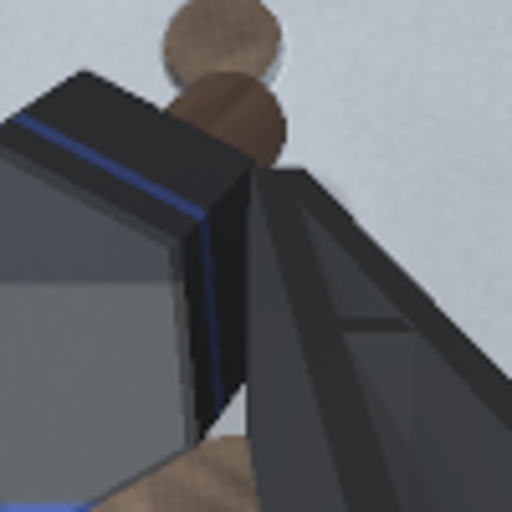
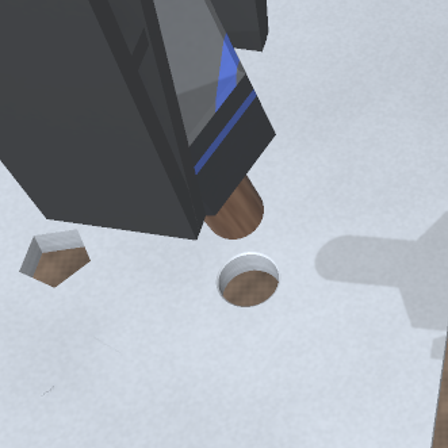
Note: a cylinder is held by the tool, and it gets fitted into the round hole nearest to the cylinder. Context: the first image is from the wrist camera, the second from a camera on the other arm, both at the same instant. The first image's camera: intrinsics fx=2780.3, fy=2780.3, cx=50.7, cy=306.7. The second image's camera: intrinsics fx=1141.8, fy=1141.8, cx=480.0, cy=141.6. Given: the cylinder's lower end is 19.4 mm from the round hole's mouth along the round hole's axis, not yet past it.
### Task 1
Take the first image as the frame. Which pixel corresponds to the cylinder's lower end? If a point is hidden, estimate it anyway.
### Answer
[229, 127]
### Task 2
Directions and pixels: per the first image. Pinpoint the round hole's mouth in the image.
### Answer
[225, 50]
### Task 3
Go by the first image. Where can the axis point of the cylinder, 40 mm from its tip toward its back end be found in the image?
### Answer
[51, 305]
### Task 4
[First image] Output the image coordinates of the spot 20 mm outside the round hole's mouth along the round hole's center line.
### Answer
[243, 118]
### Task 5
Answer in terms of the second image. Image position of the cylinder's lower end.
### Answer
[234, 211]
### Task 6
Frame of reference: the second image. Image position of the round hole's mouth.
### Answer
[248, 279]
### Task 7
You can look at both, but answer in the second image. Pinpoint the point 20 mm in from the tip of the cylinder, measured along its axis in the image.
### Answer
[199, 162]
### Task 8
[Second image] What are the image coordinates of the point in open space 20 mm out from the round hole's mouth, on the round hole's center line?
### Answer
[230, 202]
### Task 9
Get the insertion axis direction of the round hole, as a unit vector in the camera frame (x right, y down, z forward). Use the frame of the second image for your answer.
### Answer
[-0.04, 0.60, 0.80]
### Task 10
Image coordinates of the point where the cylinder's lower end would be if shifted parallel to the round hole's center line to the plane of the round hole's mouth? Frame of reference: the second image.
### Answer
[252, 284]
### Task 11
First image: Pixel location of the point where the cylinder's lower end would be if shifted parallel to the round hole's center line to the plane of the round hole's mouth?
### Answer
[213, 61]
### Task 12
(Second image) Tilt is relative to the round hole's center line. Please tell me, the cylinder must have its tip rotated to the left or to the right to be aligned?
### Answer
To the left.
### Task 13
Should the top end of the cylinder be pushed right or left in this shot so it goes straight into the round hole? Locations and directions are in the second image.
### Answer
Right.
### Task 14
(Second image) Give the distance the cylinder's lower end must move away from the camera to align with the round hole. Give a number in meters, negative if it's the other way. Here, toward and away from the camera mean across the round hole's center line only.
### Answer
+0.0011
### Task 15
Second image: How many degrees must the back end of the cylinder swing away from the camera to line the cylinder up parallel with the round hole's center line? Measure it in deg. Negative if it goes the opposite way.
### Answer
+15
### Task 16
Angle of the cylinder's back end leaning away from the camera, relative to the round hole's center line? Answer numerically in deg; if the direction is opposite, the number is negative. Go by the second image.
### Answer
-15
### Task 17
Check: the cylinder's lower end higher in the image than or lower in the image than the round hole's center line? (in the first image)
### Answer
Lower
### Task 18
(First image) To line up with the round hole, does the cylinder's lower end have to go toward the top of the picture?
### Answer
Yes
